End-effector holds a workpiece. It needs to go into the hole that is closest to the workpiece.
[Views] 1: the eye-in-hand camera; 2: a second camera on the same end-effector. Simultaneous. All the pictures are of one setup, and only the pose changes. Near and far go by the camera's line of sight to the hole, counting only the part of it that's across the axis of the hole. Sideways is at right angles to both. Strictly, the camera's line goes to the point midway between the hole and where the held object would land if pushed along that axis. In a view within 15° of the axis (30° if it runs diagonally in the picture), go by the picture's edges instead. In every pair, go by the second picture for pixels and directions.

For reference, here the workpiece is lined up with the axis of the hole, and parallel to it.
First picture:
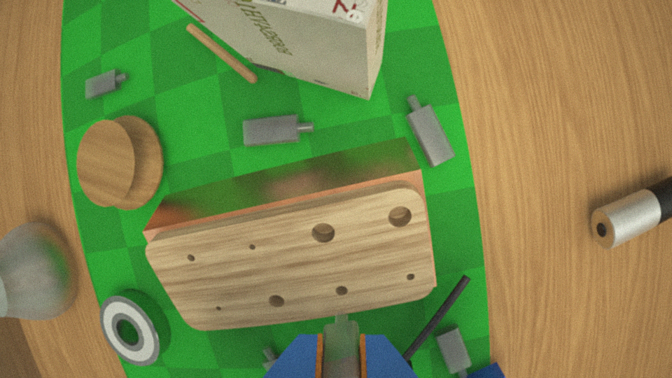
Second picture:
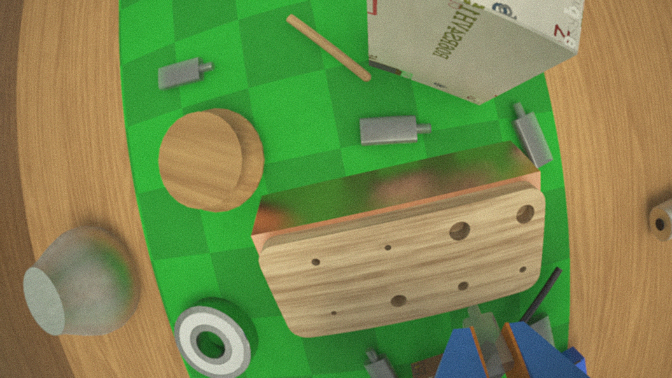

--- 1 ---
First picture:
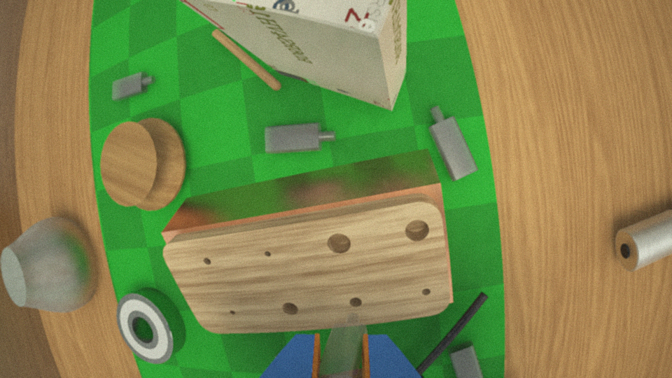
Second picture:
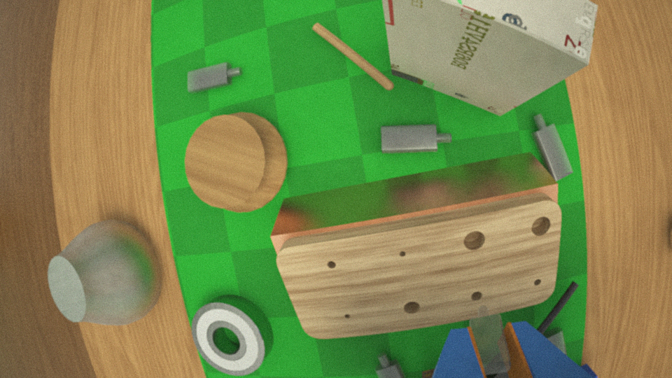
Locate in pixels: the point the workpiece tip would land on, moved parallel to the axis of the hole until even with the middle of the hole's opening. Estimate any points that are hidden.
(477, 292)

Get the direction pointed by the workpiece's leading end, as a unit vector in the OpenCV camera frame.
[0.22, -0.35, 0.91]

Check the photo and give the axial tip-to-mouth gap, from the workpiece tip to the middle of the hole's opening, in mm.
11
